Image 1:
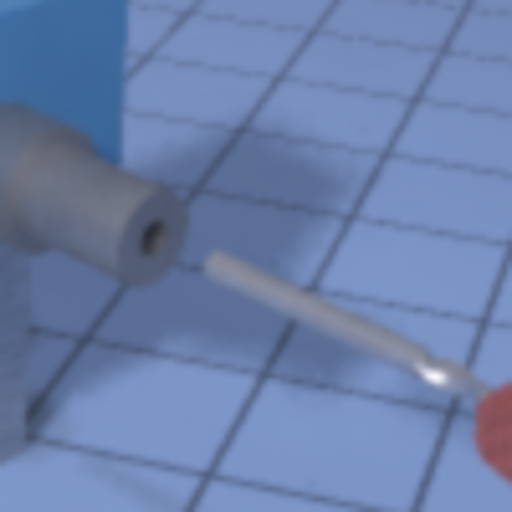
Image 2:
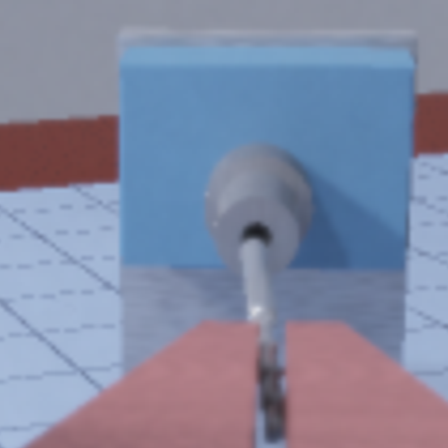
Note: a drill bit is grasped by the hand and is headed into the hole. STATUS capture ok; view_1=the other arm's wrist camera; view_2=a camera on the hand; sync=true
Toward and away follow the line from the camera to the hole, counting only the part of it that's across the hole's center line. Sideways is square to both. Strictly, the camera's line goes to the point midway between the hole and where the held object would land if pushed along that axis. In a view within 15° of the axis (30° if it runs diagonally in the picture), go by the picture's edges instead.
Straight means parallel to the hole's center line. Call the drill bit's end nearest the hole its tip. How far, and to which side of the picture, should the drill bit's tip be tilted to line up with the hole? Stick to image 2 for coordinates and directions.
3.4° to the right
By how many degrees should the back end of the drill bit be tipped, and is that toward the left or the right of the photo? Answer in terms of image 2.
3.4°, toward the left.
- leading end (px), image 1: (212, 263)
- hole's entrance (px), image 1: (153, 238)
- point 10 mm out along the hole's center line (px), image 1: (223, 271)
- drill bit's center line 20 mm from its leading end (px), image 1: (371, 338)
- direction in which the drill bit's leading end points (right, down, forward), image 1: [-0.79, -0.22, 0.58]
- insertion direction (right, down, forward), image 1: [-0.75, -0.19, 0.63]
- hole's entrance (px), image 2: (256, 237)
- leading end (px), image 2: (253, 250)
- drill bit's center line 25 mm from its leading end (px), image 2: (263, 316)
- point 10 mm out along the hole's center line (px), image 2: (255, 257)
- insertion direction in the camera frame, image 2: [0.06, -0.34, 0.94]
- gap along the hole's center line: 8.5 mm
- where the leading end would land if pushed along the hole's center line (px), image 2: (254, 234)
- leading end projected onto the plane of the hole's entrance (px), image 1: (152, 235)
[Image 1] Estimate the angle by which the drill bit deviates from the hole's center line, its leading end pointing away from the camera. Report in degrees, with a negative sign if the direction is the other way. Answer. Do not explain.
-4.2
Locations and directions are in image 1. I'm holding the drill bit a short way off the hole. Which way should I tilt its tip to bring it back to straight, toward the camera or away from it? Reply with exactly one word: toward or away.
away
